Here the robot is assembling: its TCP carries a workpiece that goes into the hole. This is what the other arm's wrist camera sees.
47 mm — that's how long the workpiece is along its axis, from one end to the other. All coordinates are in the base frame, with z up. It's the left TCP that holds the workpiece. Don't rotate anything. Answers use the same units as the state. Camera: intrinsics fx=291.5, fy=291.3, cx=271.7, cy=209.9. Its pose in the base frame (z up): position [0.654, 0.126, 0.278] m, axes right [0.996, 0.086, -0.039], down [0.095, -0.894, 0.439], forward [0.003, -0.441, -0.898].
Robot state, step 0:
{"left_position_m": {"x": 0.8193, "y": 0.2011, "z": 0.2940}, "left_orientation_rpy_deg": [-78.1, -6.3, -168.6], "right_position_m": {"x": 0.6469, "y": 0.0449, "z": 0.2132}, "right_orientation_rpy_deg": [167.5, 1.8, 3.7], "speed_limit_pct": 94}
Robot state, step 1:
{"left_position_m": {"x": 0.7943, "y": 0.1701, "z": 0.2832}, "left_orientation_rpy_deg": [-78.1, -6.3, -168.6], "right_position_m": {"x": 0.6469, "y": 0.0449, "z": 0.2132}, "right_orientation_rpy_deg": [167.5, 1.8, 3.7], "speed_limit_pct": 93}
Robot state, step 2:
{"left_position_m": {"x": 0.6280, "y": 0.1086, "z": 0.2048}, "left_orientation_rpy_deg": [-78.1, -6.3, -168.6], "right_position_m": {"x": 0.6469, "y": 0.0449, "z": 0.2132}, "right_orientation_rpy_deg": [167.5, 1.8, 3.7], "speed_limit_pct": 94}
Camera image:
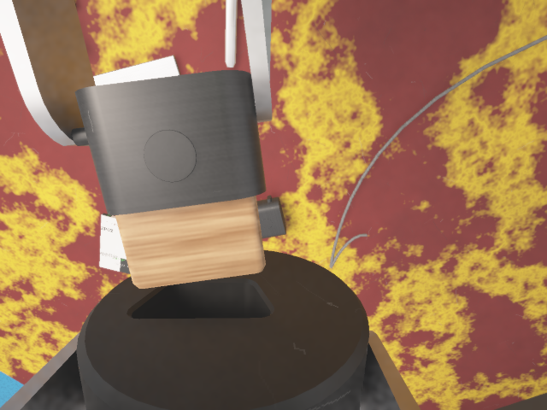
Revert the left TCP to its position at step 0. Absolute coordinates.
{"x": 0.8193, "y": 0.2011, "z": 0.2940}
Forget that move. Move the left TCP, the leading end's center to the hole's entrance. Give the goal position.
{"x": 0.6286, "y": 0.1000, "z": 0.2065}
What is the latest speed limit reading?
94%
